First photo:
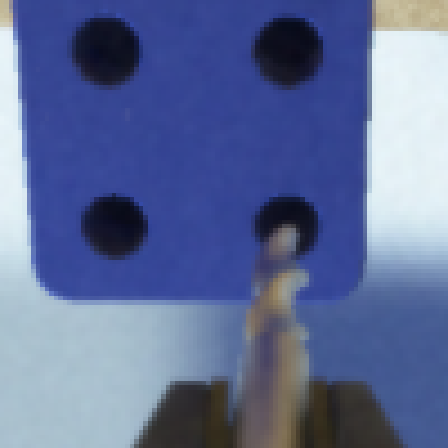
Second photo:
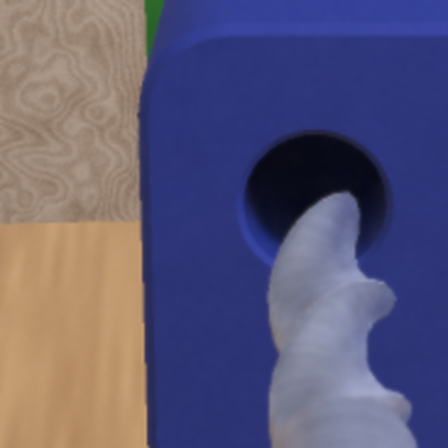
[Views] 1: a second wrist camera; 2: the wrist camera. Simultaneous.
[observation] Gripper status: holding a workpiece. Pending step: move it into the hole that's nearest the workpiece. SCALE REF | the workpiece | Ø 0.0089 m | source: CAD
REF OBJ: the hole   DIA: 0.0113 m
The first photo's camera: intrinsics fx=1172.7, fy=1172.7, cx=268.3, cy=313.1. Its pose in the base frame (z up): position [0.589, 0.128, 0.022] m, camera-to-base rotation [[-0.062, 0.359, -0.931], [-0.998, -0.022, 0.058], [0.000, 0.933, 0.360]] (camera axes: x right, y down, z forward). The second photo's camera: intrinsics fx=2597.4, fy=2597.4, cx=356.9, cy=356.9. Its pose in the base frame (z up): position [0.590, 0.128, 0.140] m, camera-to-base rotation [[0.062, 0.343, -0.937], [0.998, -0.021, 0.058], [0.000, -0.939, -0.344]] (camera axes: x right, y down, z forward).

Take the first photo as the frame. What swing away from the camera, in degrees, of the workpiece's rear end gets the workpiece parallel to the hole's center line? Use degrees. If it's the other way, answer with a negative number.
-1
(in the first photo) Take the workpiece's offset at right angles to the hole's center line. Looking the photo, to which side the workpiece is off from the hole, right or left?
Left
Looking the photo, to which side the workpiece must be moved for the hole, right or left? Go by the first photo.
Right
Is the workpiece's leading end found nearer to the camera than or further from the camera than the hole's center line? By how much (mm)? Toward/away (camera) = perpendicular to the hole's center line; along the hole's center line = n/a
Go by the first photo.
0.3 mm further
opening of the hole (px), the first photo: [288, 226]
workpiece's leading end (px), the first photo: [282, 249]
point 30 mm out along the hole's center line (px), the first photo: [288, 284]
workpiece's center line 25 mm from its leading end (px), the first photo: [278, 305]
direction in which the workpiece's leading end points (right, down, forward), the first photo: [0.03, -0.37, 0.93]
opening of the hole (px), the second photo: [314, 205]
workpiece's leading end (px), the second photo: [327, 246]
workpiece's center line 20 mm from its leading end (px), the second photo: [333, 331]
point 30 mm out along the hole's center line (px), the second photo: [313, 333]
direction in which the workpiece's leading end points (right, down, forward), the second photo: [-0.03, -0.33, 0.94]
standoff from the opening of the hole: 11.7 mm
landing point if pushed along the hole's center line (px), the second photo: [327, 201]
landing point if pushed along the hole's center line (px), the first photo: [282, 228]
